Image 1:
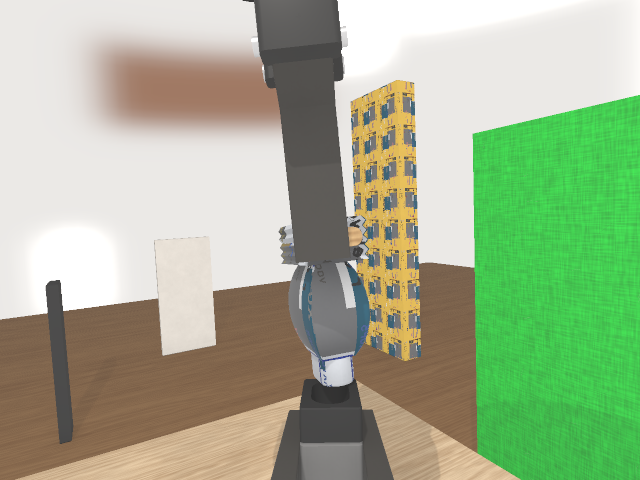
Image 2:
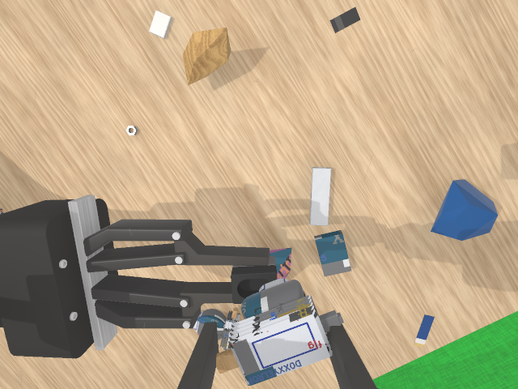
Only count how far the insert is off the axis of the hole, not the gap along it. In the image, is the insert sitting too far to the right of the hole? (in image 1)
Yes
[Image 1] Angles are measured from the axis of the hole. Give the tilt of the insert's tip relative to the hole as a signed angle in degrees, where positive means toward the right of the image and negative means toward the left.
+4.7°
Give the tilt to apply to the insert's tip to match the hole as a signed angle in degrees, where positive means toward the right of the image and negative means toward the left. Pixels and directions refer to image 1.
-4.7°
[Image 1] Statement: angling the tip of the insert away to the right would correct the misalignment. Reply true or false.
false
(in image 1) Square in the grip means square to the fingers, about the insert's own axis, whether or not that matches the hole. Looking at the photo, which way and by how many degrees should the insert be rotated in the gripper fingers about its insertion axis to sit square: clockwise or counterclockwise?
clockwise, 19.1°
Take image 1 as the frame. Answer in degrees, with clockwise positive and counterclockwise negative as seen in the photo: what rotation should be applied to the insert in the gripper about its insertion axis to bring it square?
+19.1°
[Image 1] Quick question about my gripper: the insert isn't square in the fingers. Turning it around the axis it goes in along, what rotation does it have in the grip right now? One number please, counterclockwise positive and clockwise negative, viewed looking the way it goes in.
19.1°
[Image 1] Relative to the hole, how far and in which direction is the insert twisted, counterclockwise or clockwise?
It's twisted 19.1° counterclockwise.
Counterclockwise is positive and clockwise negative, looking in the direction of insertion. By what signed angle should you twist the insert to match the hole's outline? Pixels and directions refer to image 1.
-19.1°
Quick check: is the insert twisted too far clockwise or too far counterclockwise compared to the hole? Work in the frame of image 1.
counterclockwise
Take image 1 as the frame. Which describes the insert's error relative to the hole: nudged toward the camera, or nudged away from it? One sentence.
It's nudged away from the camera.
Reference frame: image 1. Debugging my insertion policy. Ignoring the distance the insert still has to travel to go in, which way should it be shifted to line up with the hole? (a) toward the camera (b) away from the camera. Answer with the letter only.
a
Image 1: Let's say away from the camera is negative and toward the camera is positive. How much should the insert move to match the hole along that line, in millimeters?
+12 mm
